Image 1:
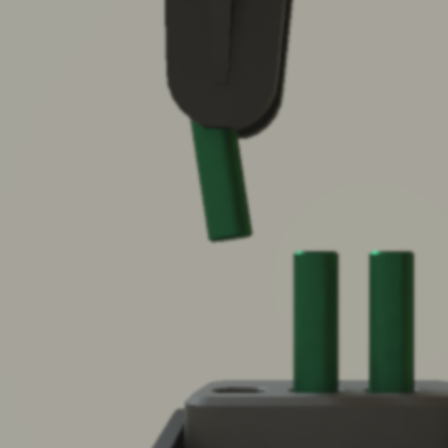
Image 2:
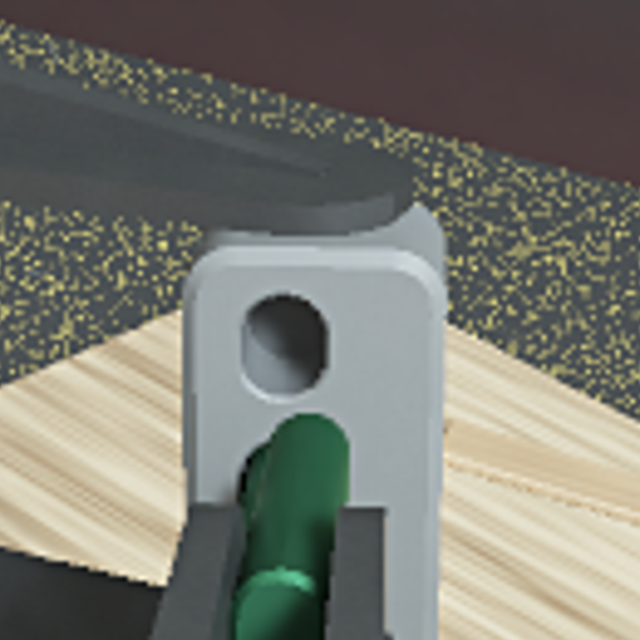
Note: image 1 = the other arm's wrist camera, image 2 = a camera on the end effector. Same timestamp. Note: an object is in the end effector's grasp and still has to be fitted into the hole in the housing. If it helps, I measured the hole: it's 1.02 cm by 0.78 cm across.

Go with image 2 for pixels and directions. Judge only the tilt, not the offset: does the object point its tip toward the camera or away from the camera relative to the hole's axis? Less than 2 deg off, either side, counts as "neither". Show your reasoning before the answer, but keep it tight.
If it were straight, the object would be seen about 26° from end-on
It's seen about 18° from end-on
Its tail end leans 26 - 18 = 8° toward the camera, so its tip points away from the camera
=> away
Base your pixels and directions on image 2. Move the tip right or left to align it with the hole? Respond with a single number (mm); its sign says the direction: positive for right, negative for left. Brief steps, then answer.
Tip at (309, 465), hole at (282, 348)
Gap along the axis ≈ 29.1 mm
Pushed straight in, it lands at (326, 324)
Its miss has a component of 39.6 px right
Scale that way ≈ 10.84 px/mm
Offset = 39.6 / 10.84 = 3.7 mm
=> -3.7
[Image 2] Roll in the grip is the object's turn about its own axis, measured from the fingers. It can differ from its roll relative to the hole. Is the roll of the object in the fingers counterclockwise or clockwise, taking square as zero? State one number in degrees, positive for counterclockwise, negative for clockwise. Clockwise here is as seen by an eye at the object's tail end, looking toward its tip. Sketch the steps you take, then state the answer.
Across its tip, its midline runs from (275, 464) to (342, 465)
Square in the fingers, that would run from (275, 464) to (342, 465)
So it's rolled about 0°
=> 0
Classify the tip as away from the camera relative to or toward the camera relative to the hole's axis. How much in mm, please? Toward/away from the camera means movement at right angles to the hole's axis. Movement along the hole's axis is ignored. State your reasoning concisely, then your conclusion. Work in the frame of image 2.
Image 2: tip at (309, 465), hole at (282, 348)
Image 1: tip at (231, 239), hole at (240, 389)
Let g be the gap along the axis, d the offset away from image 2's camera, and s the offset to the right in image 2
s ≈ 3.6 mm
In image 2 it looks 8.7 mm out along the axis: 0.4 g + 0.92 d - 0.02 s = 8.7
In image 1 it looks 29.4 mm out along the axis: 0.99 g - 0.05 d + 0.14 s = 29.4
Solving: g = 29.0 mm, d = -3.1 mm
=> toward, 3.1 mm
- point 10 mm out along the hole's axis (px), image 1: (240, 338)
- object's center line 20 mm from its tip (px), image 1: (215, 139)
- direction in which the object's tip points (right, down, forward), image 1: [0.15, 0.99, 0.00]
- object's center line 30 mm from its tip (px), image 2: (286, 603)
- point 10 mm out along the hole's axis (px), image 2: (275, 393)
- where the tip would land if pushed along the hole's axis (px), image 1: (231, 386)
